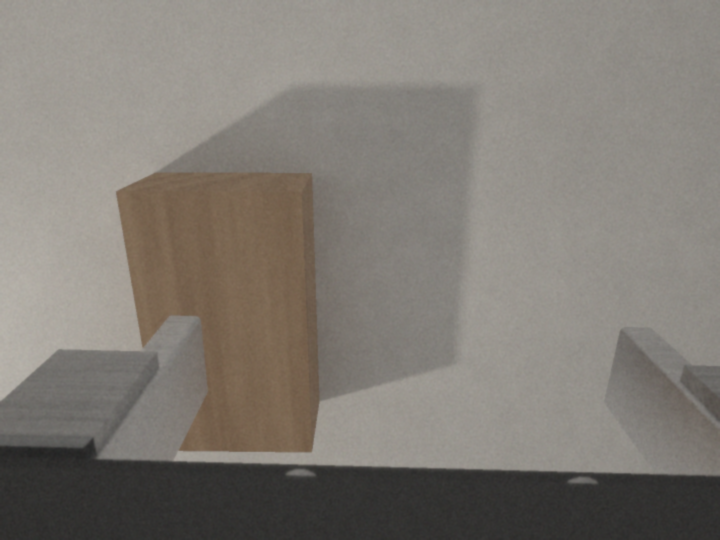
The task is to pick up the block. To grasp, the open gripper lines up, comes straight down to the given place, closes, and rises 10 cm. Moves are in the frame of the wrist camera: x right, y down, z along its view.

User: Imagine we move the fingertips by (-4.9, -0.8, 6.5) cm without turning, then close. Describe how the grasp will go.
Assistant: It's held firmly, and lifts cleanly.

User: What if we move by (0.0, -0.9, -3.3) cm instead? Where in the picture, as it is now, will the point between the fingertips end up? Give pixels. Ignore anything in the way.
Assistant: (427, 341)

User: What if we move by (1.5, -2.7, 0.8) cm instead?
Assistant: (467, 237)
